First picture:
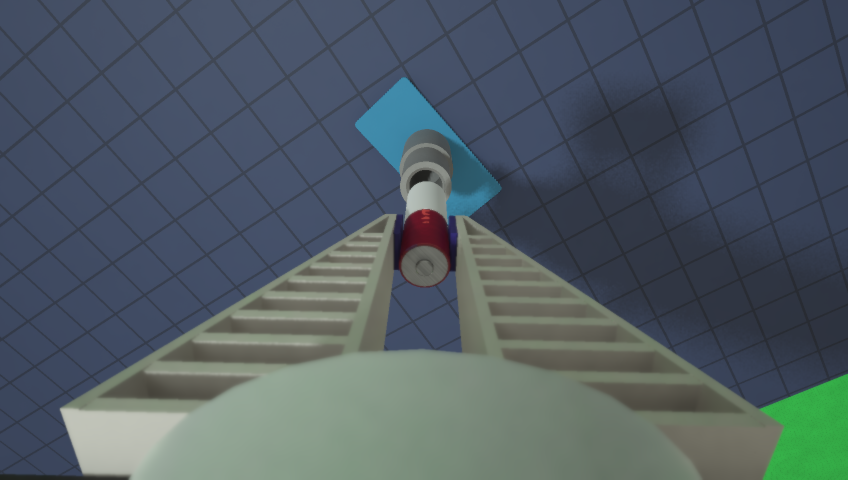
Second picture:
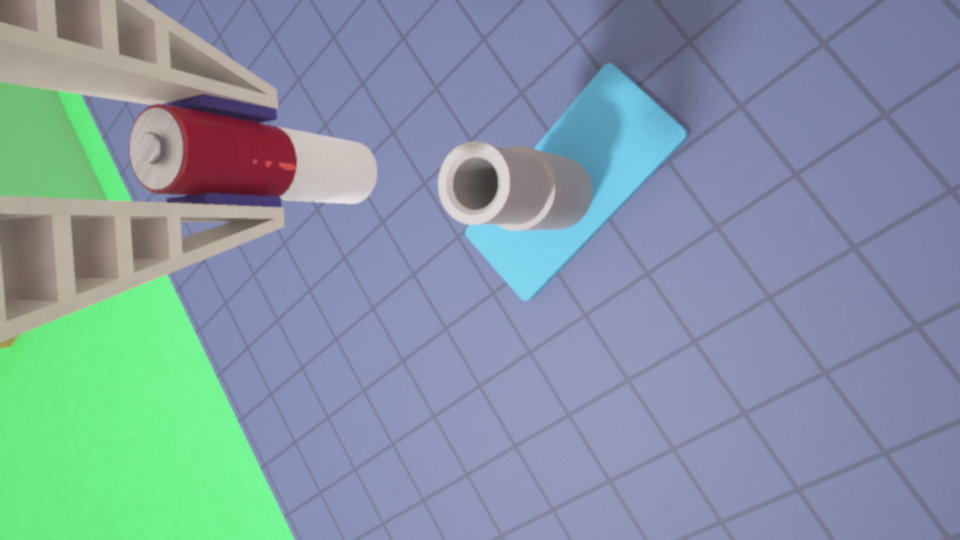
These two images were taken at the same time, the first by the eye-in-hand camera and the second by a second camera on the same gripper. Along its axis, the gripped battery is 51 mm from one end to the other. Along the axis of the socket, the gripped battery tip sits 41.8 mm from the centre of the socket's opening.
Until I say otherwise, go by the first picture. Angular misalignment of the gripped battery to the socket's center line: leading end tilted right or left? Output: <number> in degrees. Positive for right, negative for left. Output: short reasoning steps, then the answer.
Leading end at [426, 199]
50 mm back along its center line: [424, 266]
If it were straight, that would be at [425, 258]
The difference has a component of 0.3 px left
At about 3.63 px/mm, that's 0.3 / 3.63 = 0.1 mm
Its rear end leans asin(0.1 / 50) = 0° that way
Answer: 0
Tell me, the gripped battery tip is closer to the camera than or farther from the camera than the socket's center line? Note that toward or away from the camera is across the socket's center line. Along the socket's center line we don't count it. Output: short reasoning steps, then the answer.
The first picture: leading end at [426, 199], socket at [425, 186]
The second picture: leading end at [353, 173], socket at [472, 183]
Let g be the gap along the axis, d the offset away from the first picture's camera, and s the offset to the right in the first picture
s ≈ 0.5 mm
In the first picture it looks 4.6 mm out along the axis: 0.3 g + 0.95 d = 4.6
In the second picture it looks 28.1 mm out along the axis: 0.5 g - 0.85 d + 0.15 s = 28.1
Solving: g = 41.8 mm, d = -8.4 mm
Answer: closer
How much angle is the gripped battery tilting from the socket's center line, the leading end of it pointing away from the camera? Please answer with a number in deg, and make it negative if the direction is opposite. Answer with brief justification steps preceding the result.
If it were straight, the gripped battery would be seen about 19° from end-on
It's seen about 22° from end-on
Its rear end leans 22 - 19 = 3° farther from the camera, so its leading end points closer to the camera
Answer: -3
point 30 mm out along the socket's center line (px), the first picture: [425, 209]
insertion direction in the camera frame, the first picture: [0.01, -0.41, 0.91]
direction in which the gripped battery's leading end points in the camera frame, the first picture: [0.02, -0.45, 0.89]
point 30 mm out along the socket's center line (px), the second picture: [412, 175]
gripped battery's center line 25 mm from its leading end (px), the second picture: [273, 163]
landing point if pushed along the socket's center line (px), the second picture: [447, 183]
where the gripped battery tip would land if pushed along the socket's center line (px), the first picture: [427, 169]
